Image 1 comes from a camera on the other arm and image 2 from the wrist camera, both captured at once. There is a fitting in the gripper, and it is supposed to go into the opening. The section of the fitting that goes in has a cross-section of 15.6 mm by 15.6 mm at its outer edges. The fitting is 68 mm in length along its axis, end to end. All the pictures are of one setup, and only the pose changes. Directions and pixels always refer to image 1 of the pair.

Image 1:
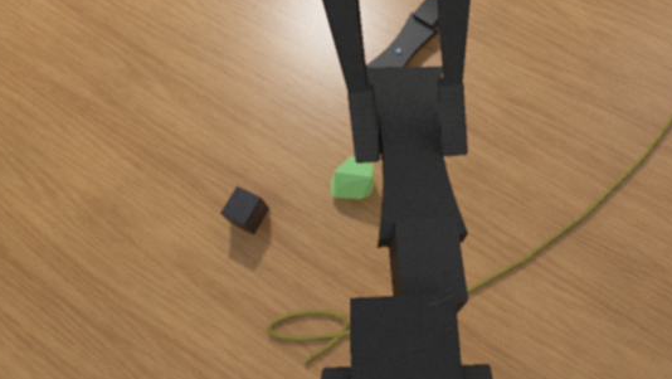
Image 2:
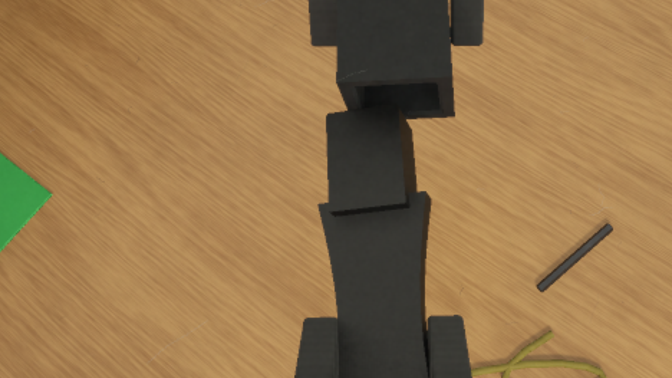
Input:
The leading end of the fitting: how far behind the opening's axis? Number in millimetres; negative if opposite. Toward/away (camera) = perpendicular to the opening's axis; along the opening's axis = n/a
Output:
9.5

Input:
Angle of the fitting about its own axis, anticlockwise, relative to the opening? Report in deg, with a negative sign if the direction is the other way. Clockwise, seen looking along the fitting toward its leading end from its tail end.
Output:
6.6

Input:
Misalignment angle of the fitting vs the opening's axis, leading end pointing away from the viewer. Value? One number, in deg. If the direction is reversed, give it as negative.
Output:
0.2

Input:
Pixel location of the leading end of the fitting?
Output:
(430, 312)

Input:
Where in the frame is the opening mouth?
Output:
(402, 307)

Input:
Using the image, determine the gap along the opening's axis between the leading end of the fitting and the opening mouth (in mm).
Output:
0.6 mm

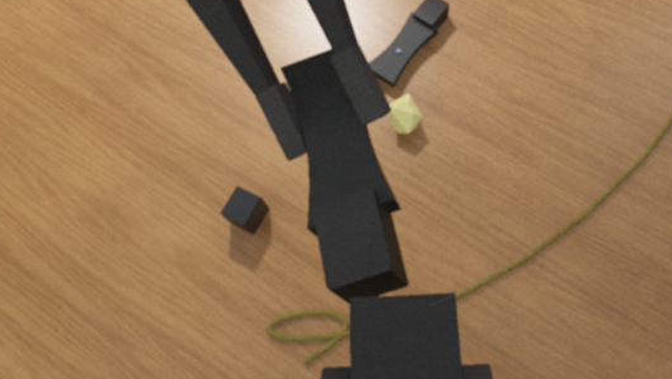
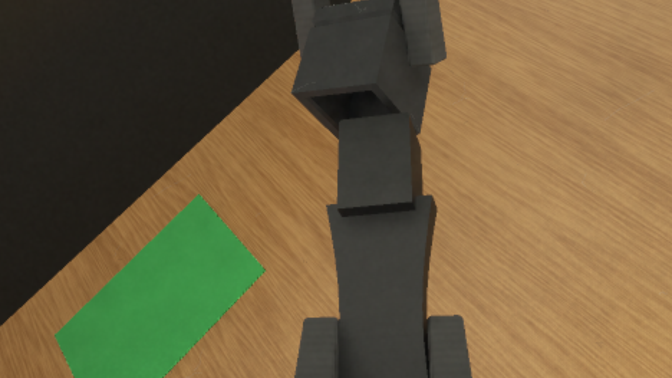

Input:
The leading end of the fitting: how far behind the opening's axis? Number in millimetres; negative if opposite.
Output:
0.9

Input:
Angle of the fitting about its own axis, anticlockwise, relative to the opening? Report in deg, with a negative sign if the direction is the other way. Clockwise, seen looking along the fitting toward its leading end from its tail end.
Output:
-15.7

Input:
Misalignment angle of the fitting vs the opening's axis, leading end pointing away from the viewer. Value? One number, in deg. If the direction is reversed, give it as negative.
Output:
-4.1

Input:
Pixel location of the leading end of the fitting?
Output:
(369, 288)

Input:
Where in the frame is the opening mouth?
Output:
(402, 307)

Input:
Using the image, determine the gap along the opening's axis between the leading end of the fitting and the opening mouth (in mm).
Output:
4.9 mm

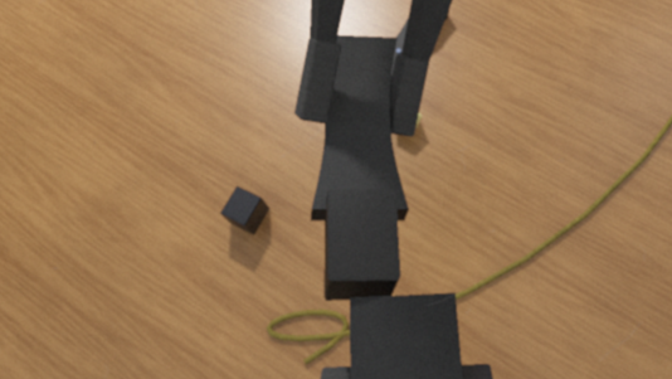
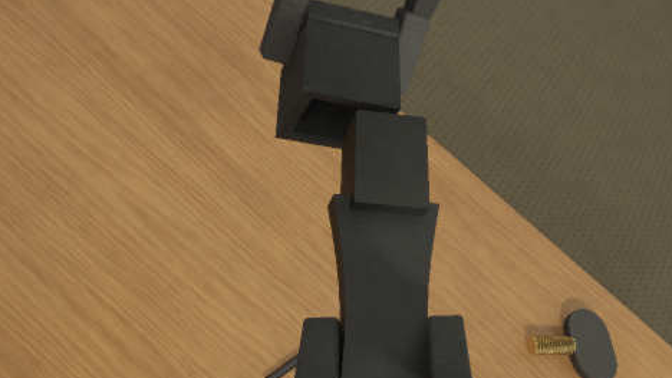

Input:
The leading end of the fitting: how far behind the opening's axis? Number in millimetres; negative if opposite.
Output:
-6.2

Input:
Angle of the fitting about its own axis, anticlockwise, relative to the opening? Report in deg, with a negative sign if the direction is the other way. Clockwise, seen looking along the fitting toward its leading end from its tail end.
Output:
7.7

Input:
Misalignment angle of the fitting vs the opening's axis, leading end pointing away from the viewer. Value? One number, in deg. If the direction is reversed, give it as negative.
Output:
-2.1

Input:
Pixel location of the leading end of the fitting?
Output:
(361, 290)

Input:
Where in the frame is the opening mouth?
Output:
(402, 307)

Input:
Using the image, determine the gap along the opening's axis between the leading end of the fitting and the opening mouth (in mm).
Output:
2.6 mm

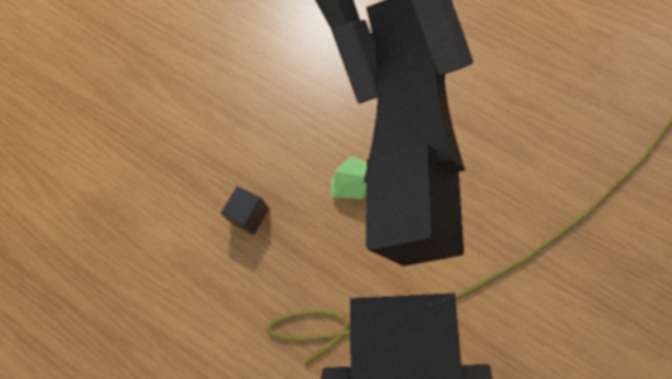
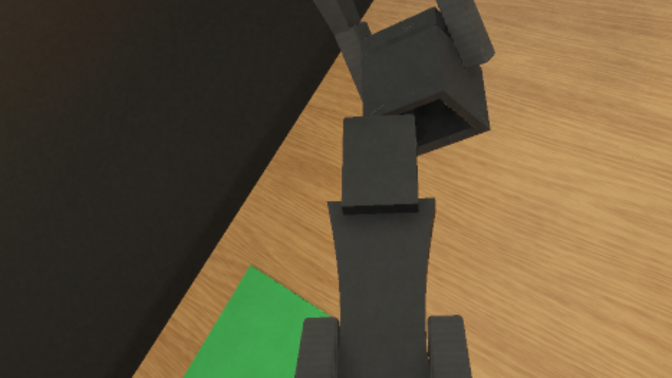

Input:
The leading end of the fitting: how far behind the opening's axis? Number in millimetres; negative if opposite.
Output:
-15.6

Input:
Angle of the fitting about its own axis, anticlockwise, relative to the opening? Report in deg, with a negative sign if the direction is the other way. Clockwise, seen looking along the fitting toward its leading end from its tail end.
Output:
-30.9

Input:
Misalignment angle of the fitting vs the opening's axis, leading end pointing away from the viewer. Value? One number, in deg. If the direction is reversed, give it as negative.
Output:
-0.1

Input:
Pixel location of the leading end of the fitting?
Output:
(416, 253)

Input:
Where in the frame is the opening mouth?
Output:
(402, 307)

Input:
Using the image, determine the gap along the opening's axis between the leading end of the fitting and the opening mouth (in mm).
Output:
7.7 mm
